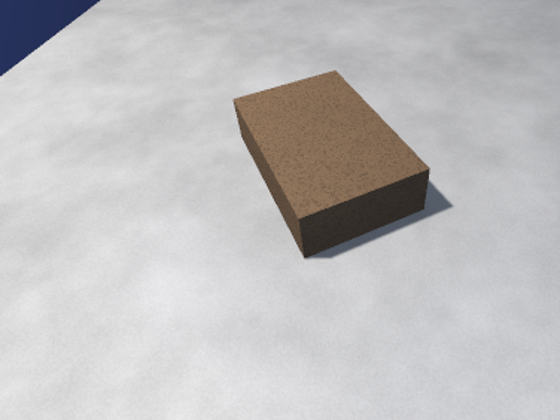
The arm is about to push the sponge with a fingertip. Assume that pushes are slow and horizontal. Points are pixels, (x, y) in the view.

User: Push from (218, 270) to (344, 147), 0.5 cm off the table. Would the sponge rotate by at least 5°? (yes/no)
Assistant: yes
